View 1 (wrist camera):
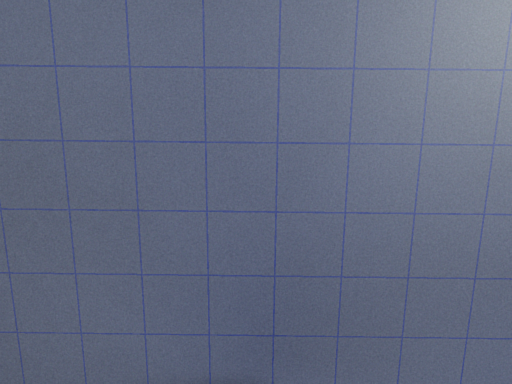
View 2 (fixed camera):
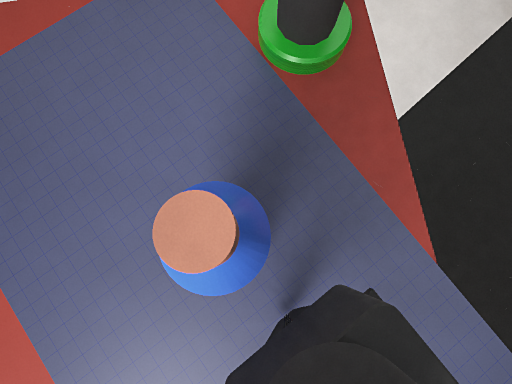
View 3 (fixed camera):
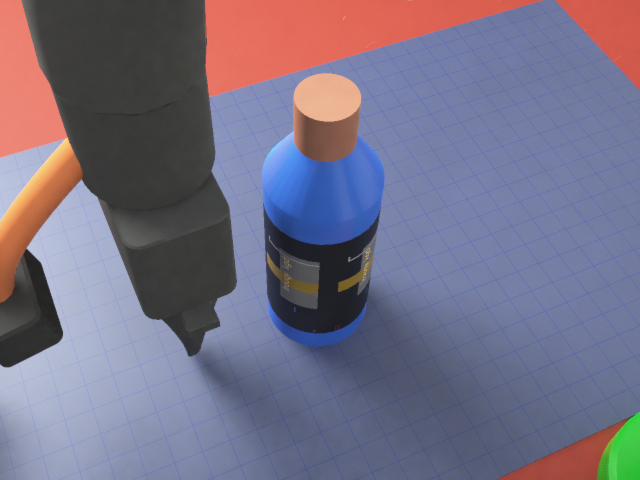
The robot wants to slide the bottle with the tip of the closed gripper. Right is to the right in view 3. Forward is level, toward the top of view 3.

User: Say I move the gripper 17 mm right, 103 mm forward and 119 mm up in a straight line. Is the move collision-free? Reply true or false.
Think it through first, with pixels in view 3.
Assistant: Path of the gripper's tip: (188, 343) to (217, 50)
Height above the table: 9 mm to 127 mm
Nothing is in the way.
Answer: true
